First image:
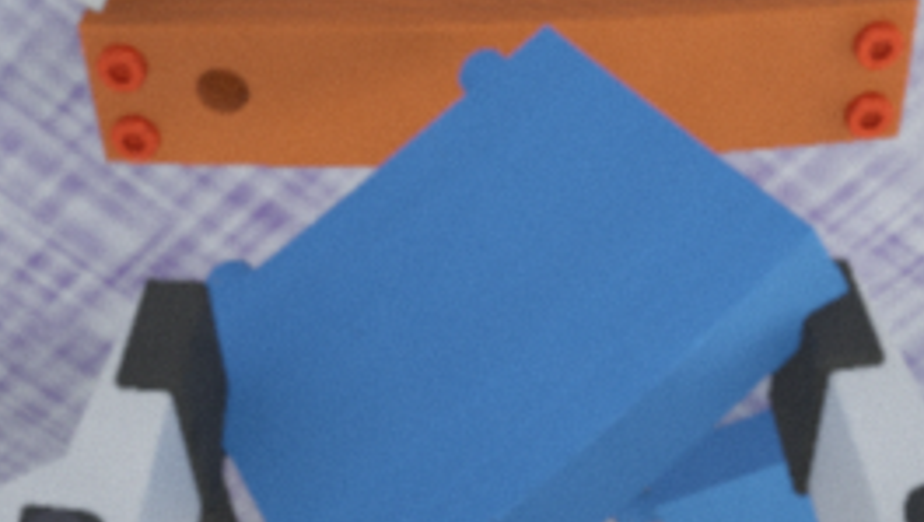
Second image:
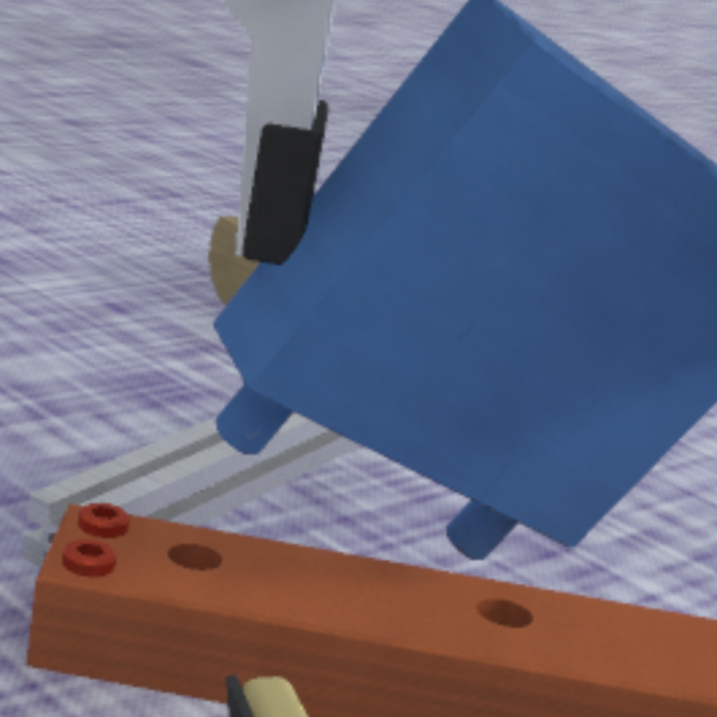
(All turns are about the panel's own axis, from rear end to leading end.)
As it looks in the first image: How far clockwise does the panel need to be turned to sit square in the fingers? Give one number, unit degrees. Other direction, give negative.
28.9
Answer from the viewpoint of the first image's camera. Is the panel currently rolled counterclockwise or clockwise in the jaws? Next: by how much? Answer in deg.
counterclockwise, 28.9°
